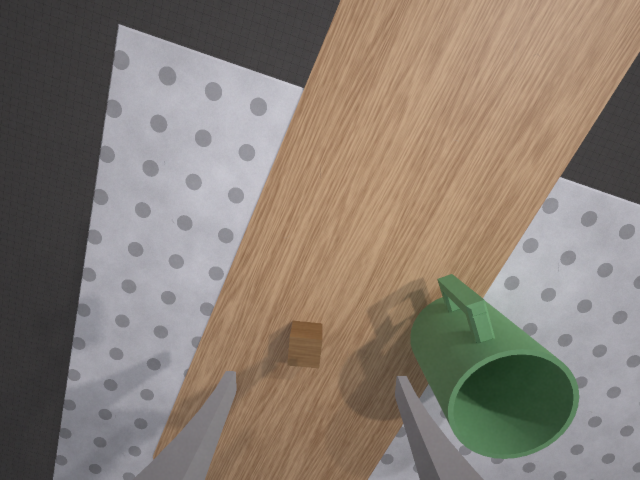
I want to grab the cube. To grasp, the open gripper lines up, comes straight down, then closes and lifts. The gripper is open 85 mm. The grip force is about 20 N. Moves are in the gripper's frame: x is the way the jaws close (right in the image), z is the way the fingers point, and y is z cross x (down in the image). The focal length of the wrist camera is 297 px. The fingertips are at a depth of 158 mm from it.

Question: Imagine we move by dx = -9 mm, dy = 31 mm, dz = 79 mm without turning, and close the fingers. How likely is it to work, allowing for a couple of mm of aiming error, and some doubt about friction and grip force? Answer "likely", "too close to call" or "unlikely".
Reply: too close to call

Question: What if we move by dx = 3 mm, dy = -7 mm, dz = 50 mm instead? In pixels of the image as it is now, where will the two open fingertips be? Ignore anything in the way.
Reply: (260, 321) and (383, 325)

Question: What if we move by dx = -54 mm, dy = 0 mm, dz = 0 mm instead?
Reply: (134, 377) and (293, 382)

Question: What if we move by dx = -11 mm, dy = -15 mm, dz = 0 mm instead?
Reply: (213, 355) and (376, 360)

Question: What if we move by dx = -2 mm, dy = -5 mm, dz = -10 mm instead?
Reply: (225, 386) and (397, 391)

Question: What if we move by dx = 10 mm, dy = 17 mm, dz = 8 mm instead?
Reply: (259, 397) and (407, 401)

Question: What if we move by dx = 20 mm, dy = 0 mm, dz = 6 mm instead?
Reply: (275, 374) and (429, 378)

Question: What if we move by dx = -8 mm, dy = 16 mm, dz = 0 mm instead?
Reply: (221, 405) and (377, 410)
